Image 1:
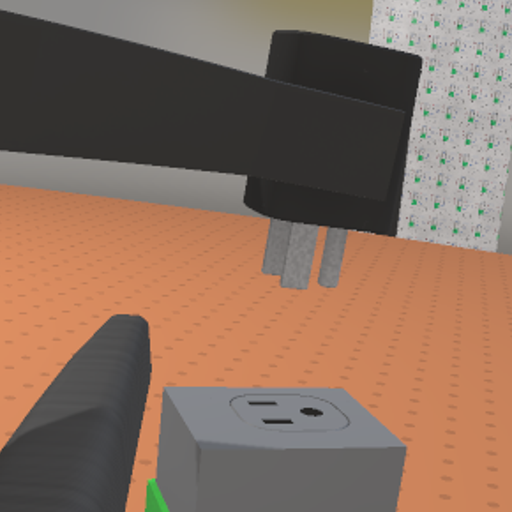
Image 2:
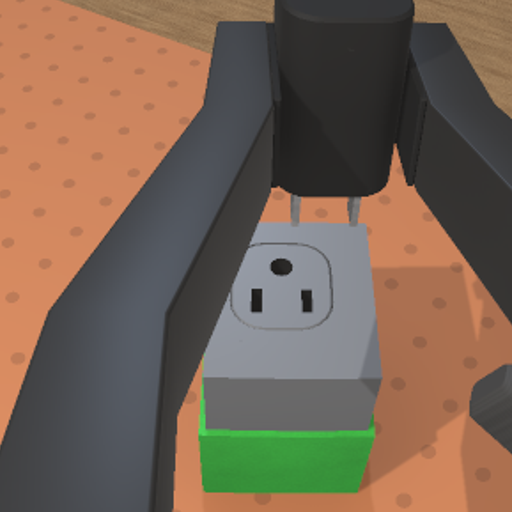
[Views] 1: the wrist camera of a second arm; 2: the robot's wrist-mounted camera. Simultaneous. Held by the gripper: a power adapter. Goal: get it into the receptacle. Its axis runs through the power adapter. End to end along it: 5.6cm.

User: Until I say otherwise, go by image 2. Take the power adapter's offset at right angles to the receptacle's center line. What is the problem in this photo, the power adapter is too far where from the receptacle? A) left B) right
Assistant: B

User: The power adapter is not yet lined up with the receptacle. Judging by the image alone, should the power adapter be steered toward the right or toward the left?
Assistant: Toward the left

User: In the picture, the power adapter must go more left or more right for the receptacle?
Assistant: More left

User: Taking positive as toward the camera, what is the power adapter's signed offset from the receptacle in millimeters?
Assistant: +2.4 mm

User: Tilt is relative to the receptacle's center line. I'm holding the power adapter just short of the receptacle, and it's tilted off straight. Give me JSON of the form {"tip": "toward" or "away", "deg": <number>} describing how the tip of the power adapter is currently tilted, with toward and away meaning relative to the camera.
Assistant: {"tip": "toward", "deg": 4}

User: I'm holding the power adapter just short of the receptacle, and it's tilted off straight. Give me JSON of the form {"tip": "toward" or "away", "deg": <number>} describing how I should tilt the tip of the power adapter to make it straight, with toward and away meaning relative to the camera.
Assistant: {"tip": "away", "deg": 4}

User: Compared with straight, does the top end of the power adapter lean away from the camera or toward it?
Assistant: away
